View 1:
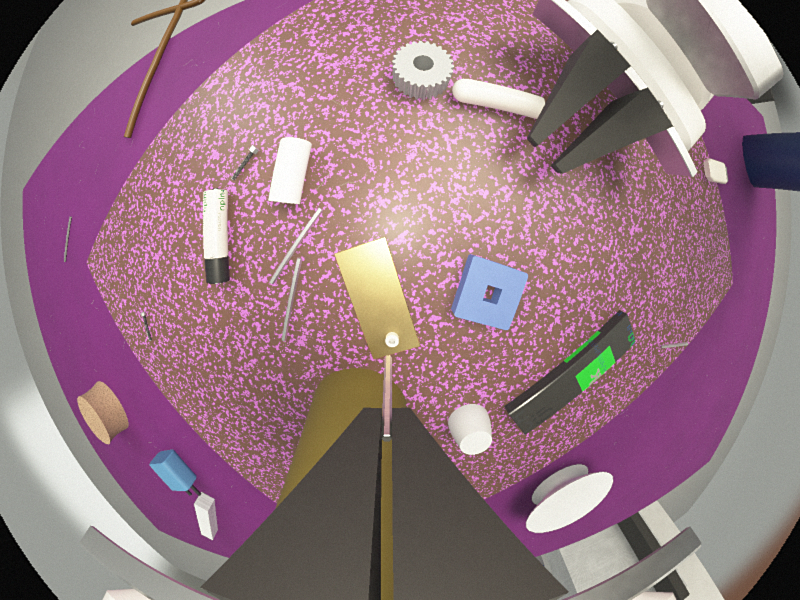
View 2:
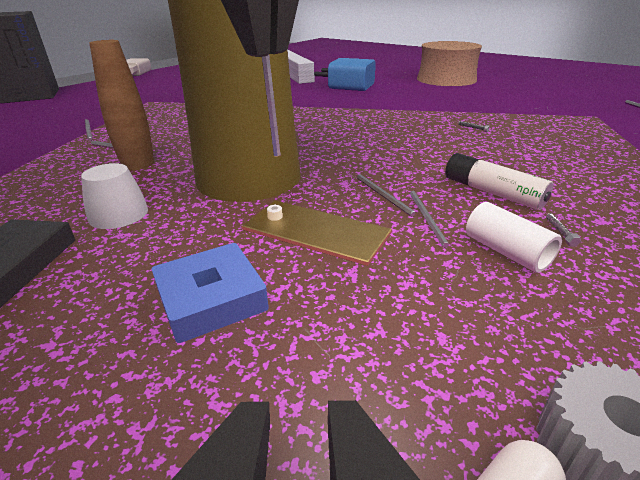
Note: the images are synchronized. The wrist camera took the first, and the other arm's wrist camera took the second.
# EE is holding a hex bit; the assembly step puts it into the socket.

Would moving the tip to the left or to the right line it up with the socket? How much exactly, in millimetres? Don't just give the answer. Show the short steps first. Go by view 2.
Tip at [277, 155], socket at [274, 207]
Gap along the axis ≈ 25.7 mm
Pushed straight in, it lands at [281, 209]
Its miss has a component of 6.9 px to the right
Scale that way ≈ 2.23 px/mm
Offset = 6.9 / 2.23 = 3.1 mm
Answer: 3.1 mm left
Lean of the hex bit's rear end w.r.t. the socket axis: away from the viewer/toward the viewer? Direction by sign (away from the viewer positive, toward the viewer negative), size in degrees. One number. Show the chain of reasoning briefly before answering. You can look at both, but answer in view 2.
Tip at [277, 155]
30 mm back along its center line: [268, 79]
If it were straight, that would be at [271, 79]
The difference has a component of 0.4 px away from the viewer
At about 0.58 px/mm, that's 0.4 / 0.58 = 0.7 mm
Its rear end leans asin(0.7 / 30) = 1° that way, so its tip points toward the viewer
Answer: 1
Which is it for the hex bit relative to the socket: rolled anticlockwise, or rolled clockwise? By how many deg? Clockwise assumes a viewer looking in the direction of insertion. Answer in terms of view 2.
Unclear from this view: probably between 53° clockwise and 11° clockwise. I'd look again from closer, or from another side.
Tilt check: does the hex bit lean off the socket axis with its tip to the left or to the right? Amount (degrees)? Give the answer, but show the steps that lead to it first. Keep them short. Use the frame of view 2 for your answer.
Tip at [277, 155]
30 mm back along its center line: [268, 79]
If it were straight, that would be at [271, 79]
The difference has a component of 2.9 px to the left
At about 2.68 px/mm, that's 2.9 / 2.68 = 1.1 mm
Its rear end leans asin(1.1 / 30) = 2° that way, so its tip points to the right
Answer: 2° right
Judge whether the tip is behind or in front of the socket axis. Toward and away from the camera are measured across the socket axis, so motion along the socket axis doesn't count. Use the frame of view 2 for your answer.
In front
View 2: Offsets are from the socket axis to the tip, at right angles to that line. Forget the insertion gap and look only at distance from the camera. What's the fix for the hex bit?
Move it away from the camera.
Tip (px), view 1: [388, 357]
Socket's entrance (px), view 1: [392, 341]
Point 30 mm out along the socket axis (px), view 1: [390, 370]
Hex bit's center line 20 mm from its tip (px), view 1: [387, 384]
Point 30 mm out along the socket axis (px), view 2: [268, 144]
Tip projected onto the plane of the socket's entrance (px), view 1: [389, 335]
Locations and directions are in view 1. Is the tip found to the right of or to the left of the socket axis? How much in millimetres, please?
1.4 mm left
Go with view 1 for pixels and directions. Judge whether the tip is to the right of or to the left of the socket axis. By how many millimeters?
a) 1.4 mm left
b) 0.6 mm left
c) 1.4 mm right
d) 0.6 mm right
a
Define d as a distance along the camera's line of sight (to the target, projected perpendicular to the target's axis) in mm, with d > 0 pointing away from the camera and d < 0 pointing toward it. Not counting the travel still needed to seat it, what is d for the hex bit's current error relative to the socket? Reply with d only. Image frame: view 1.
-3.6
